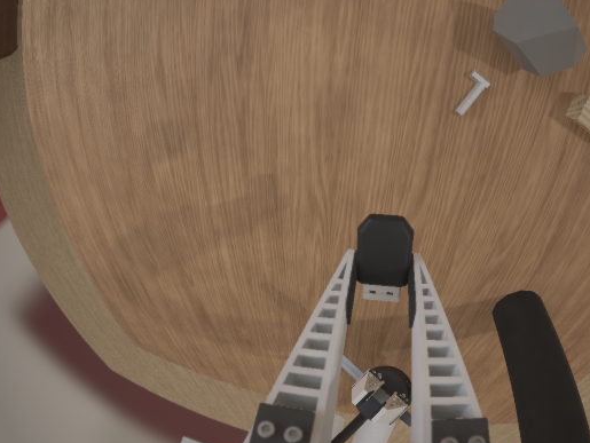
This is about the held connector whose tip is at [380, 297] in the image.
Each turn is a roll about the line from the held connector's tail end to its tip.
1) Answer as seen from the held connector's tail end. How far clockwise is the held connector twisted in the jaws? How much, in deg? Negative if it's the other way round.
2
